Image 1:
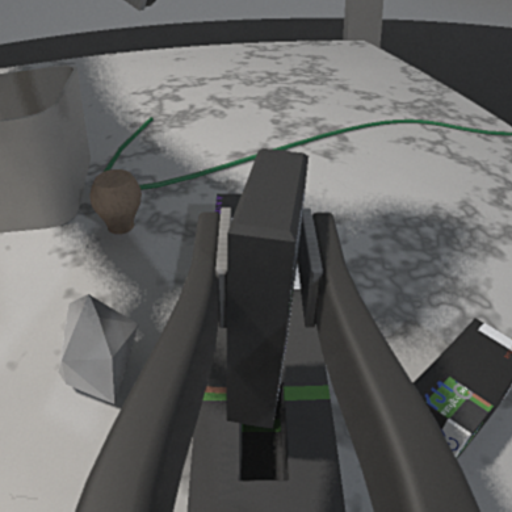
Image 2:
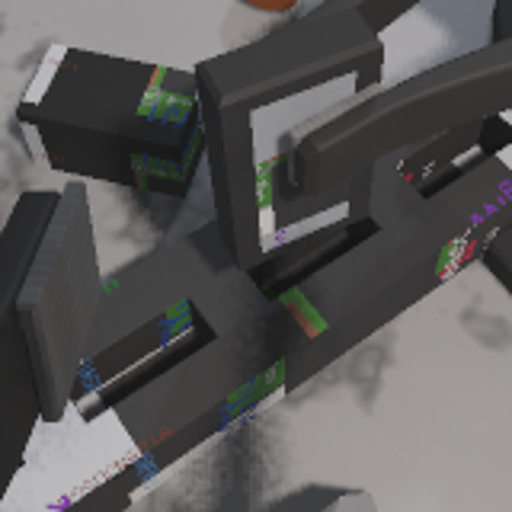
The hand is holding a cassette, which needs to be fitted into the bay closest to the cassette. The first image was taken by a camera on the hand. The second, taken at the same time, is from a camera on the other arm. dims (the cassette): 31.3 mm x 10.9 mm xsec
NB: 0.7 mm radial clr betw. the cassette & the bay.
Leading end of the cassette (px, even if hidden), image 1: (259, 377)
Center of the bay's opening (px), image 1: (263, 427)
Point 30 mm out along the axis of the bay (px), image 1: (265, 360)
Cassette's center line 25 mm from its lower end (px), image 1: (265, 309)
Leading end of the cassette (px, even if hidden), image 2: (294, 227)
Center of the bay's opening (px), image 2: (311, 245)
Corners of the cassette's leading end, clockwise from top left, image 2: (226, 237), (343, 188), (361, 217), (242, 268)
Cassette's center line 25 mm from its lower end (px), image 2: (292, 160)
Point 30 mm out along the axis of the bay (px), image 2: (314, 175)
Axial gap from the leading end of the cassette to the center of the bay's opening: 15.8 mm
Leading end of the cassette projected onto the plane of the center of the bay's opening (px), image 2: (293, 261)
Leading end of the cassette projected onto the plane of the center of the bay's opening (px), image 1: (258, 410)
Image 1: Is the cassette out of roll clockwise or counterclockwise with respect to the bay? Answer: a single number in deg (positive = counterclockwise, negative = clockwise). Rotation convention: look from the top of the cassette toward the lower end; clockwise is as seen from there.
-10
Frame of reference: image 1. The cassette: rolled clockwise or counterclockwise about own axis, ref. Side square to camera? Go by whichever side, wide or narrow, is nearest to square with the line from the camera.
Clockwise
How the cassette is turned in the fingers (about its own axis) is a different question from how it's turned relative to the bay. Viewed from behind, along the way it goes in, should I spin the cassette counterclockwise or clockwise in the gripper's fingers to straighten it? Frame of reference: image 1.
counterclockwise
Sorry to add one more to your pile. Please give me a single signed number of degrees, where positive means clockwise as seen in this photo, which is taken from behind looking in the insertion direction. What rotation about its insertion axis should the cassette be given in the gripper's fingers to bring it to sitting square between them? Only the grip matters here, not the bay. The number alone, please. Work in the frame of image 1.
-10
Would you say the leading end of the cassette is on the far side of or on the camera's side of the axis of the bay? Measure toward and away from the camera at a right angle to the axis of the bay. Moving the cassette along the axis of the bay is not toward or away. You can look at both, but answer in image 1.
Far side
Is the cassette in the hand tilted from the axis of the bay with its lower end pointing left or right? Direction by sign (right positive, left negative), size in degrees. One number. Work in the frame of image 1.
-2
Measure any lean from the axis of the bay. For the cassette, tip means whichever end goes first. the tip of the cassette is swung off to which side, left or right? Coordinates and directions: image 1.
left
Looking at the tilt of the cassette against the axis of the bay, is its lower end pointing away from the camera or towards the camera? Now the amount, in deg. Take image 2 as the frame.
1° towards
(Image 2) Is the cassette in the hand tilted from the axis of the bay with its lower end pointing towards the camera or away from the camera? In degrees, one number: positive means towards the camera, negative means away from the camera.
1
